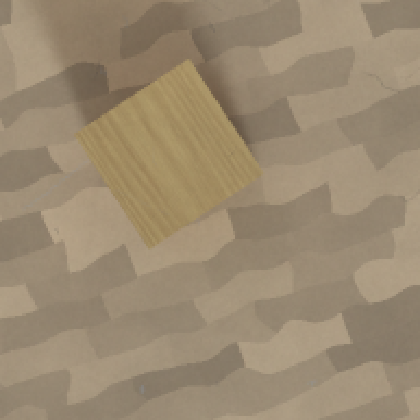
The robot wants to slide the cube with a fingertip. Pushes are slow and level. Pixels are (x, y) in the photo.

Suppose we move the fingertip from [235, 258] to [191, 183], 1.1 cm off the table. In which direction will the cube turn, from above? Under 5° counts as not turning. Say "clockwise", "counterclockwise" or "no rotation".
no rotation
